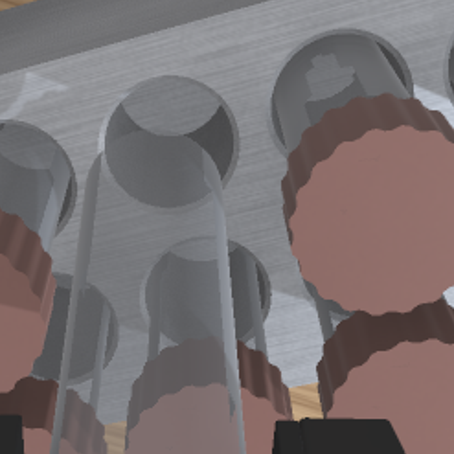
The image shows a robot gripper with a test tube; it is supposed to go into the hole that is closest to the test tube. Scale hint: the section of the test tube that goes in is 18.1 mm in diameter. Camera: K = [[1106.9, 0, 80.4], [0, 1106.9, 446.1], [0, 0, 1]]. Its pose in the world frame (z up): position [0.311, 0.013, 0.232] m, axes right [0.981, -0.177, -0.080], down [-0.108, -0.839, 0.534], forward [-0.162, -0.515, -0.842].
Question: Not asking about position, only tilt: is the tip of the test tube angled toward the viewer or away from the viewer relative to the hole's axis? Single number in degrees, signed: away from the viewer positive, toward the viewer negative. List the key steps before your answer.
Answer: If it were straight, the test tube would be seen about 19° from end-on
It's seen about 25° from end-on
Its rear end leans 25 - 19 = 6° away from the viewer, so its tip points toward the viewer
Final answer: -6
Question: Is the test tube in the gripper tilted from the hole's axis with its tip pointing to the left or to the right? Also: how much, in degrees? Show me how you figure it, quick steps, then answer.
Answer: Tip at [153, 191]
50 mm back along its center line: [148, 417]
If it were straight, that would be at [139, 371]
The difference has a component of 10.7 px to the right
At about 10.46 px/mm, that's 10.7 / 10.46 = 1.0 mm
Its rear end leans asin(1.0 / 50) = 1° that way, so its tip points to the left
Final answer: Left, 1°
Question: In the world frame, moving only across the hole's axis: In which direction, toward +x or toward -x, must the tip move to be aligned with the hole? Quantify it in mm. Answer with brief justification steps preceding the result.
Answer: Move to the right ≈ 1.8 mm, along [0.98, -0.20, 0.00]
Move away from the viewer ≈ 3.2 mm, along [-0.20, -0.98, 0.00]
x: 1.8 × 0.98 + 3.2 × -0.2 = 1.1 mm
Final answer: +x, 1.1 mm
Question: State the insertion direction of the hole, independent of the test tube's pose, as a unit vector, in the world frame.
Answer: [0.00, 0.00, -1.00]
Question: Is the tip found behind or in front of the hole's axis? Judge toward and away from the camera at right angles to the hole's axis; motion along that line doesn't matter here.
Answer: In front
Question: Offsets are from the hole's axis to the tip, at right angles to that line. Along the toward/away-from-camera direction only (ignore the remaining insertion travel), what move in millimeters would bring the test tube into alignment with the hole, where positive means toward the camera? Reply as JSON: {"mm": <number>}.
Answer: {"mm": -3.2}
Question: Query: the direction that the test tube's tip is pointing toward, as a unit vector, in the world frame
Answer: [0.00, 0.10, -0.99]
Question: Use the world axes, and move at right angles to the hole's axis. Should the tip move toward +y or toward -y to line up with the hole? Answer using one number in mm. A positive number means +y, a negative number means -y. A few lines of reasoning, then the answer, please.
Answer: Move to the right ≈ 1.8 mm, along [0.98, -0.20, 0.00]
Move away from the viewer ≈ 3.2 mm, along [-0.20, -0.98, 0.00]
y: 1.8 × -0.2 + 3.2 × -0.98 = -3.5 mm
Final answer: -3.5
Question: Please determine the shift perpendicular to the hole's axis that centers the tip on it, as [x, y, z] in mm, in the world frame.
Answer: [1.2, -3.5, 0.0]
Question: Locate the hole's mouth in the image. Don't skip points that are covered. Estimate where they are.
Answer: [168, 147]
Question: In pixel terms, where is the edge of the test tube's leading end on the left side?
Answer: [92, 189]
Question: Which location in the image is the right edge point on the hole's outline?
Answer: [233, 150]
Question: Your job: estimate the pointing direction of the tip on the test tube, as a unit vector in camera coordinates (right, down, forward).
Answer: [0.06, -0.62, 0.78]
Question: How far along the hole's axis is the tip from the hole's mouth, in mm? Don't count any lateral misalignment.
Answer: 29.6 mm
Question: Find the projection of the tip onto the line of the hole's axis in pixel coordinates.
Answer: [165, 215]
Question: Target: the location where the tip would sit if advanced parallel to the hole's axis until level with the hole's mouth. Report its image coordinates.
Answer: [158, 126]
